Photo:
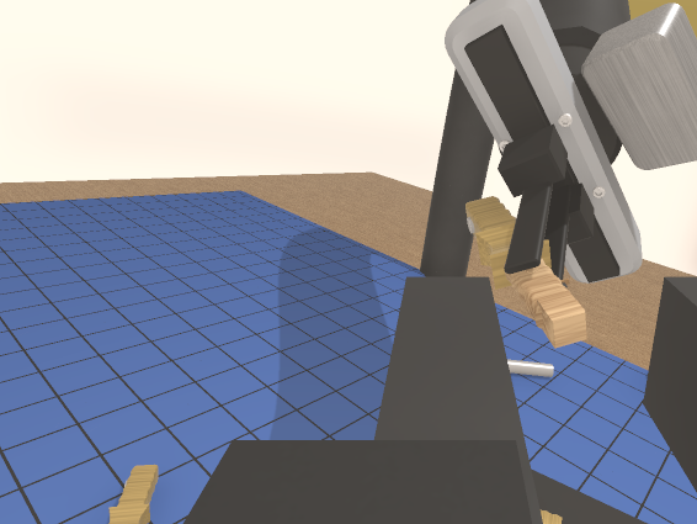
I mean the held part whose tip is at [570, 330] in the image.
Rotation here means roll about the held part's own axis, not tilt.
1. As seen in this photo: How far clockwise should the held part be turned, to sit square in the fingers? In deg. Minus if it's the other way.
-20
